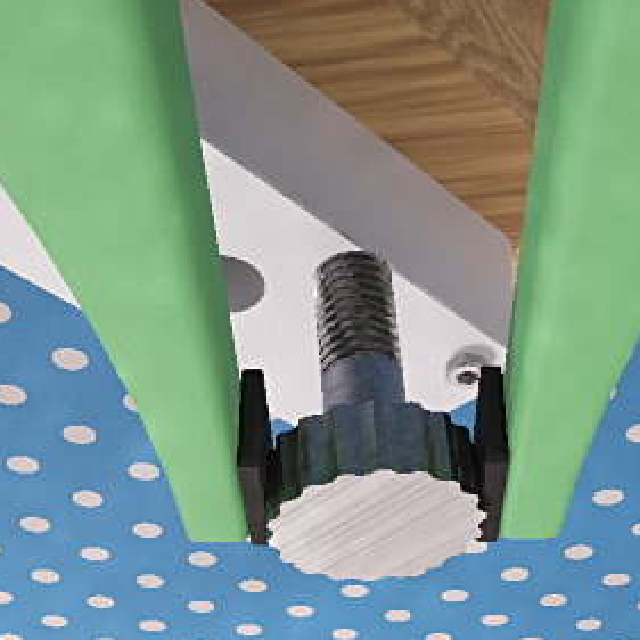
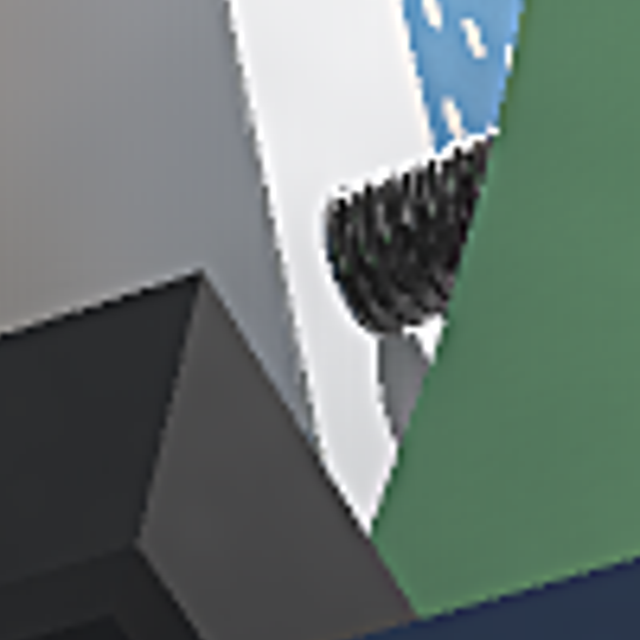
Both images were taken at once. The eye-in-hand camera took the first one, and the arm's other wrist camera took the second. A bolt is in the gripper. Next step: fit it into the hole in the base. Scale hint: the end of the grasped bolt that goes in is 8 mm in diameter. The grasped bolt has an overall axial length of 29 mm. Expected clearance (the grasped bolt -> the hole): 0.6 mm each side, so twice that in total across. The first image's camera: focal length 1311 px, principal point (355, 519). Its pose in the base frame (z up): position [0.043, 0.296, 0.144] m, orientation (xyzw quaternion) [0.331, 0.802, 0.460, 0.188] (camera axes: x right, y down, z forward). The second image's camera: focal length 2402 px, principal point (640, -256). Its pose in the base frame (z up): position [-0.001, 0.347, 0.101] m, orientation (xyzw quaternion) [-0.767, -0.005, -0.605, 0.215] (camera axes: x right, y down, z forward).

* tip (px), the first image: (352, 275)
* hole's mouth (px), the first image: (221, 285)
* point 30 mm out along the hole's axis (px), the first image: (205, 536)
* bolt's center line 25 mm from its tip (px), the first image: (372, 490)
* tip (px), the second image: (359, 265)
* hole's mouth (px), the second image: (413, 400)
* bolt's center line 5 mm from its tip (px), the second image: (448, 231)
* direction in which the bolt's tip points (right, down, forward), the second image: [-0.90, 0.38, 0.21]
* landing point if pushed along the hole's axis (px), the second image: (290, 287)
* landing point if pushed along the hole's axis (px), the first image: (352, 246)
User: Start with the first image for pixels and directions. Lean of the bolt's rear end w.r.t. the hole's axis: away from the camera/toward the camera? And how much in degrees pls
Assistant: 0°
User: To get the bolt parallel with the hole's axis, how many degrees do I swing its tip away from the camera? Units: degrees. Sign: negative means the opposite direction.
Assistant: 0
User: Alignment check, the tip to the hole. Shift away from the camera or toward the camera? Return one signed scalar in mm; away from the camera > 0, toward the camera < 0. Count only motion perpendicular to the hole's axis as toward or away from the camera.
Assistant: 6.7
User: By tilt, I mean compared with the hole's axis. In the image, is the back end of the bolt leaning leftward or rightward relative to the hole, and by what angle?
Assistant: Rightward, 4°
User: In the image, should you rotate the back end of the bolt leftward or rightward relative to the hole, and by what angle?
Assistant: Leftward, 4°
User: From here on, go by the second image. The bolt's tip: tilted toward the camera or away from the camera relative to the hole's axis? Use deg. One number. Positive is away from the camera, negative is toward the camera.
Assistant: 3
